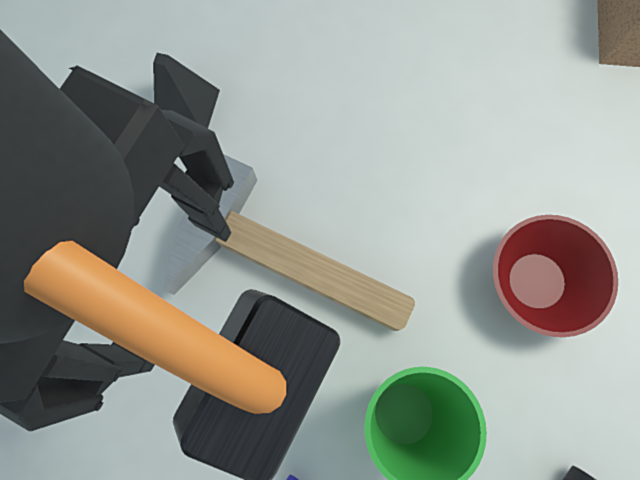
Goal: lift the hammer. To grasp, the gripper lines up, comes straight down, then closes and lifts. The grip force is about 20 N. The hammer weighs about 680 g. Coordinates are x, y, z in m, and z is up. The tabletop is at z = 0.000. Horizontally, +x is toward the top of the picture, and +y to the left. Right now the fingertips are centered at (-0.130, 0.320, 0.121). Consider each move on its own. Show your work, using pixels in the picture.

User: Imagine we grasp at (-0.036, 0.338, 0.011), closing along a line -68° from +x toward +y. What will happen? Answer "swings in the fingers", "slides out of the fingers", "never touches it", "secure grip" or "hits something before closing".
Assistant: Open fingertips: (156, 211) and (243, 178)
Their height above the table: 0.011 m
Way in: a finger hits the hammer at (244, 181).
Answer: hits something before closing

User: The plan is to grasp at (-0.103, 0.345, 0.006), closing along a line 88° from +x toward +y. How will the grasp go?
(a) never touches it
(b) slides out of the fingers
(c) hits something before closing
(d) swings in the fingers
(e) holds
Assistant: Open fingertips: (142, 274) and (235, 276)
Their height above the table: 0.006 m
Way in: clear.
The fingers overlap it by 0.024 m from their tips.
Width at the pads: 0.020 m
Once gripped, the pads press on it about 15° from head-on.
Weight: about 680 g
Center of mass: (220, 220), 0.052 m horizontally from the middle of where it's gripped
That's more twist than the pads can resist.
Answer: d

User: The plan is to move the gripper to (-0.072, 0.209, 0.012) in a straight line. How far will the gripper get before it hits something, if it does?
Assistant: Path of the gripper's tip: (176, 291) to (358, 235)
Height above the table: 0.121 m to 0.012 m
After 0.151 m, a finger hits the hammer at (332, 295).
Answer: About 0.151 m

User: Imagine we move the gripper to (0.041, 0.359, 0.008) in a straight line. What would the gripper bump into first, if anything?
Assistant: Path of the gripper's tip: (176, 291) to (182, 110)
Height above the table: 0.121 m to 0.008 m
After 0.164 m, a finger hits the pyramid at (194, 93).
Answer: The pyramid
